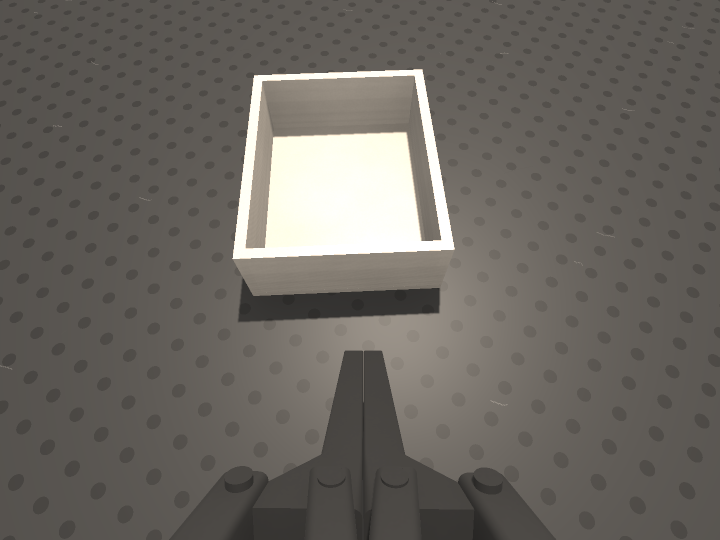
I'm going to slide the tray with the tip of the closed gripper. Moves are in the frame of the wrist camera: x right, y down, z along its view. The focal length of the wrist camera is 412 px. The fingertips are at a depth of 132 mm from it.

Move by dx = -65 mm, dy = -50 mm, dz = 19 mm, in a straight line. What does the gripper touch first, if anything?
The tray
